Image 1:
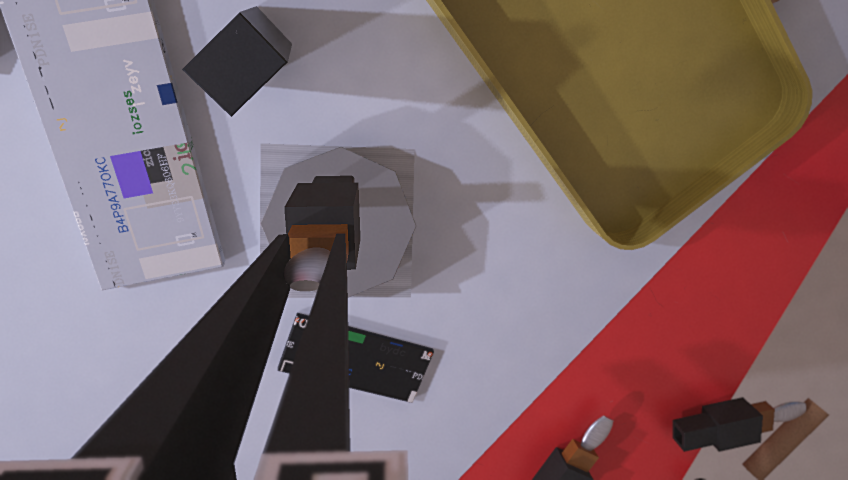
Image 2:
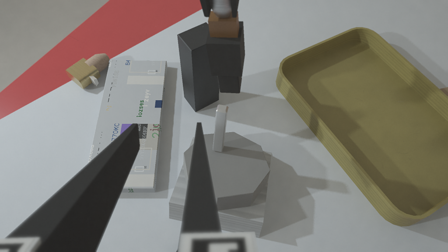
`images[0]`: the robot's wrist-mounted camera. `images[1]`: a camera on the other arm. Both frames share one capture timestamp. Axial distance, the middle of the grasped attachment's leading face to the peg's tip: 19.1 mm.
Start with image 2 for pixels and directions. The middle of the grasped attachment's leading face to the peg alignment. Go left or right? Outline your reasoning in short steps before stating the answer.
Leading end at [230, 85], peg at [222, 107]
Gap along the axis ≈ 19.1 mm
Pushed straight on, it lands at [228, 106]
Its miss has a component of 5.7 px right
Scale that way ≈ 1.35 px/mm
Offset = 5.7 / 1.35 = 4.2 mm
Answer: Left
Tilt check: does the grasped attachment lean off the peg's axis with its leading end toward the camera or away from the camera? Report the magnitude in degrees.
14° away
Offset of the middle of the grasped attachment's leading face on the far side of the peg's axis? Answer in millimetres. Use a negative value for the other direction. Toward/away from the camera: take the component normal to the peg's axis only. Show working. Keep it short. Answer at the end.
Leading end at [230, 85], peg at [222, 107]
Gap along the axis ≈ 19.1 mm
Pushed straight on, it lands at [228, 106]
Its miss has a component of 2.0 px away from the camera
Scale that way ≈ 0.87 px/mm
Offset = 2.0 / 0.87 = 2.3 mm
Answer: 2.3
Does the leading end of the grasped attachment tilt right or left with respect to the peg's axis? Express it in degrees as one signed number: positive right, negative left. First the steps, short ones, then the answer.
Leading end at [230, 85]
50 mm back along its center line: [224, 29]
If it were straight, that would be at [239, 18]
The difference has a component of 13.1 px left
At about 1.68 px/mm, that's 13.1 / 1.68 = 7.8 mm
Its back end leans asin(7.8 / 50) = 9° that way, so its leading end points right
Answer: 9
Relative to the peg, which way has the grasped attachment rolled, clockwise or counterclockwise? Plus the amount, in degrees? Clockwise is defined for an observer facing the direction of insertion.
3° counterclockwise
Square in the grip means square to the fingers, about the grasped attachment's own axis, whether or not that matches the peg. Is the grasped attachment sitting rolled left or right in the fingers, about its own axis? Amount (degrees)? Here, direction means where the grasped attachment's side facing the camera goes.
0°
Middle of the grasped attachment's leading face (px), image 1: [335, 194]
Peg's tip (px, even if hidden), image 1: [322, 201]
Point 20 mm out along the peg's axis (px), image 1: [324, 202]
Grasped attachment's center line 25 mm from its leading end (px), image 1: [328, 215]
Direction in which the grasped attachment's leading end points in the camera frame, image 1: [-0.04, -0.33, 0.94]
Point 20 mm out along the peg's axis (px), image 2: [224, 85]
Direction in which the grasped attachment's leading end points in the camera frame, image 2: [0.09, 0.55, 0.83]
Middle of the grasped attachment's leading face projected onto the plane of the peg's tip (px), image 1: [332, 194]
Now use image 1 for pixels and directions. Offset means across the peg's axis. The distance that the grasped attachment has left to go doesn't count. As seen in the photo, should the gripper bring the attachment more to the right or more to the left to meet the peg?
It should bring it more to the left.
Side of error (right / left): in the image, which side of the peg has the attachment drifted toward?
Right
